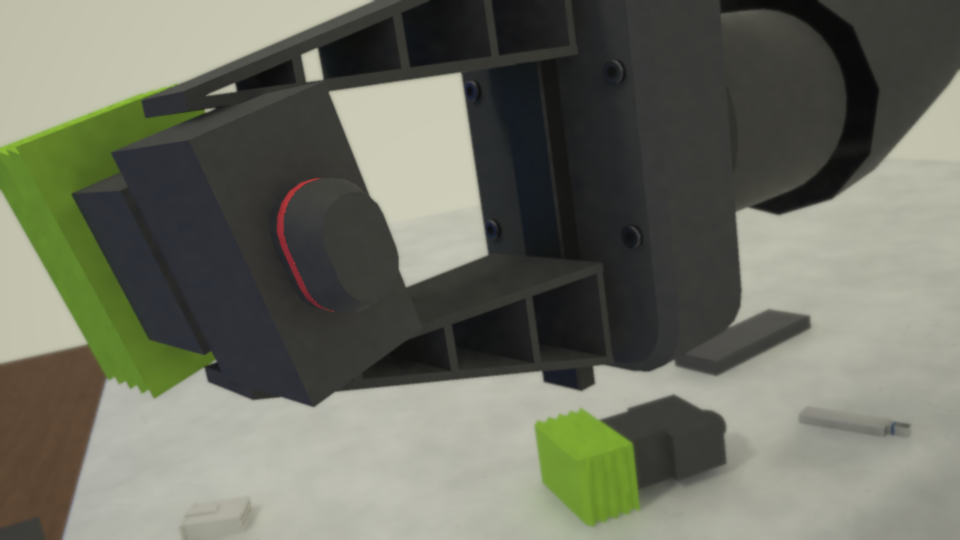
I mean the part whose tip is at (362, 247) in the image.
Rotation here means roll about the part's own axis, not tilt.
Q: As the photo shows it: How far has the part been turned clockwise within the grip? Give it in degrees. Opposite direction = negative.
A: -13
